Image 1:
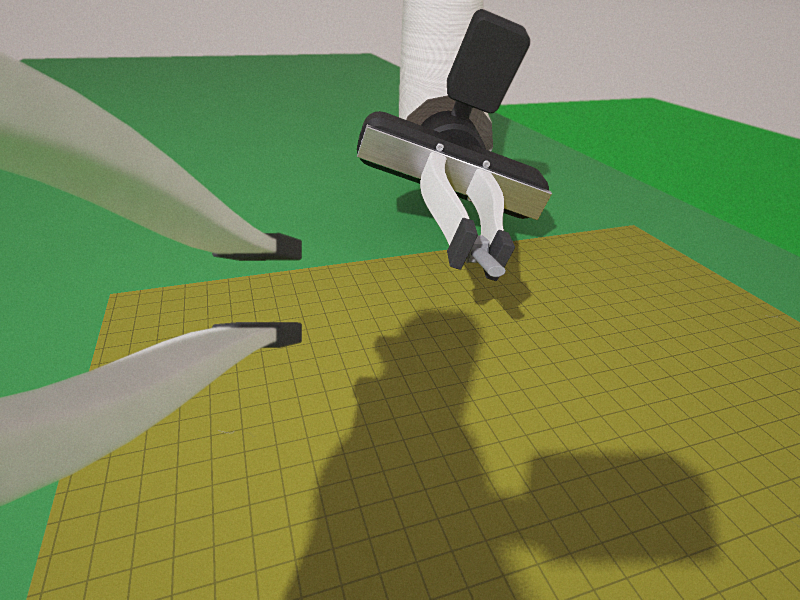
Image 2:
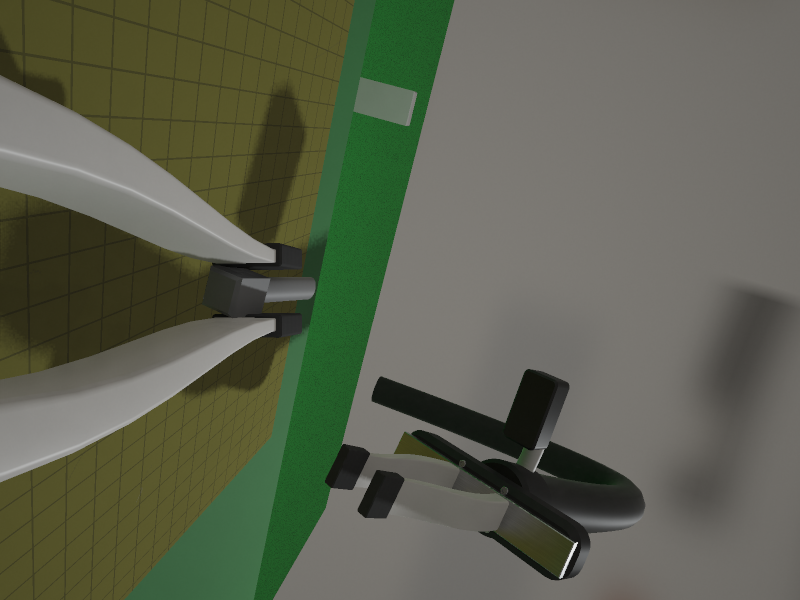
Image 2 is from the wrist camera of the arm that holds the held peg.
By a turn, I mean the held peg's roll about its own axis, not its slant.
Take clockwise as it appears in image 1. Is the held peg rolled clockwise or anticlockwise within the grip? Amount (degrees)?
Anticlockwise, 19 deg
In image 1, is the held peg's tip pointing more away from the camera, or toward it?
Toward
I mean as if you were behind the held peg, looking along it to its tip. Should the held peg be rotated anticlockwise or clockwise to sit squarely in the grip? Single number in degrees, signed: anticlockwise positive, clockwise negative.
19
